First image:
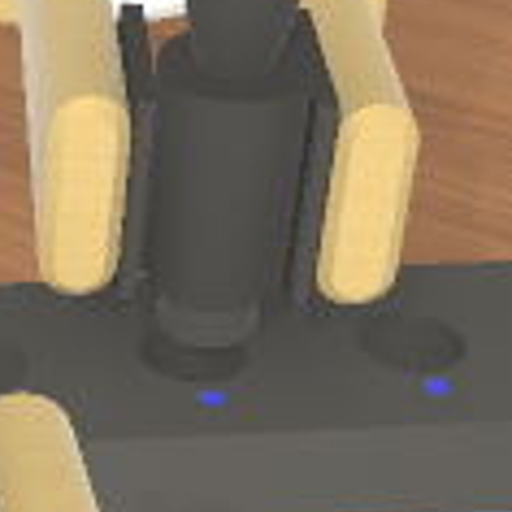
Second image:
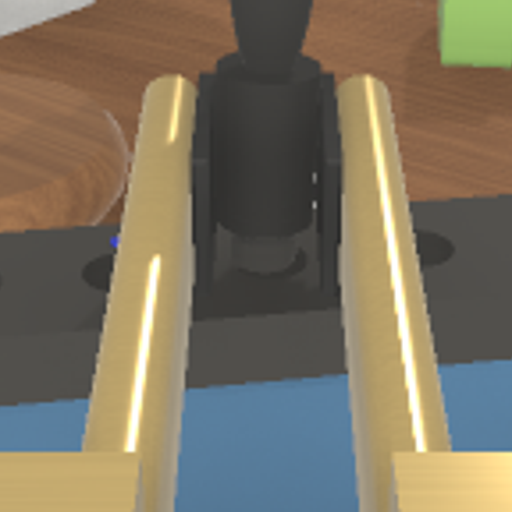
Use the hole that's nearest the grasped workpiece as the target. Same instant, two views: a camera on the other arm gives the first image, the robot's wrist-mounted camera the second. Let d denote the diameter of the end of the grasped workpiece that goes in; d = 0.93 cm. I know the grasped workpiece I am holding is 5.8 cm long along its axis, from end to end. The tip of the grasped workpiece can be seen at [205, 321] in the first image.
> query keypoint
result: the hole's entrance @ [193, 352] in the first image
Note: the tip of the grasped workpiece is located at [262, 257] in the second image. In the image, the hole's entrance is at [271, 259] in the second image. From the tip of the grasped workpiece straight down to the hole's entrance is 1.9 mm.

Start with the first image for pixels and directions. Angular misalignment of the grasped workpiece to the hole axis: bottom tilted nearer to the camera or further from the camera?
Further

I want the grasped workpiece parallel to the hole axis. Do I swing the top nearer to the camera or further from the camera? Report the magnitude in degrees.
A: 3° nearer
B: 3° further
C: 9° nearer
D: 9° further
B

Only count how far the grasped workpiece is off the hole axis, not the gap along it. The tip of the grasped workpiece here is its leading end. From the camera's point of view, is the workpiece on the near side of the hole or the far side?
The far side.

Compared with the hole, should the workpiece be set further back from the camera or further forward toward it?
Further forward
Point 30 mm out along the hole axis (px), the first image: [231, 75]
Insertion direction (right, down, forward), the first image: [0.01, 0.80, 0.61]
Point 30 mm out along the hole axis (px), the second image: [271, 66]
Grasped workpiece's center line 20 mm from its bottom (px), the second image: [267, 127]
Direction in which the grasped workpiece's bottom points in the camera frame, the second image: [-0.03, 0.92, 0.39]
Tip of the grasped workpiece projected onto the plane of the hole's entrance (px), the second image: [262, 269]
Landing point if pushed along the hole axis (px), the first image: [203, 337]

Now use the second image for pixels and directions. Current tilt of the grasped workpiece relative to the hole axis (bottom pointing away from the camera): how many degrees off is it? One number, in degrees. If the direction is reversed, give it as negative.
-3

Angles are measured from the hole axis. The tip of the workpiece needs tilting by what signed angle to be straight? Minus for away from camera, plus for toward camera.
-3°
